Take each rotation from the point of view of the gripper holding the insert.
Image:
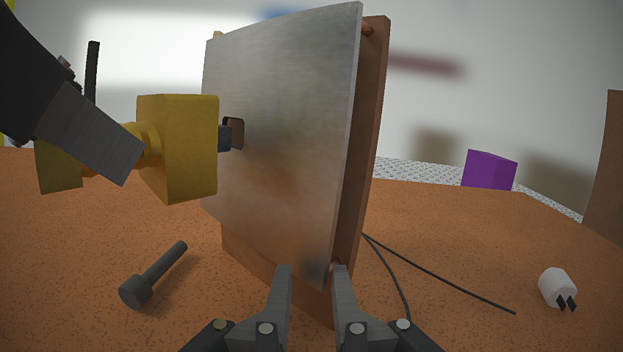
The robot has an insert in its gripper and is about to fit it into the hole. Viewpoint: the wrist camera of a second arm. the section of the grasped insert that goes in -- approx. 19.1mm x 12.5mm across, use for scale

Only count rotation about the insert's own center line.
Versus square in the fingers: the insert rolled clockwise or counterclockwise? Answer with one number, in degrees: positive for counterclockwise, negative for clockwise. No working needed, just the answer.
-2
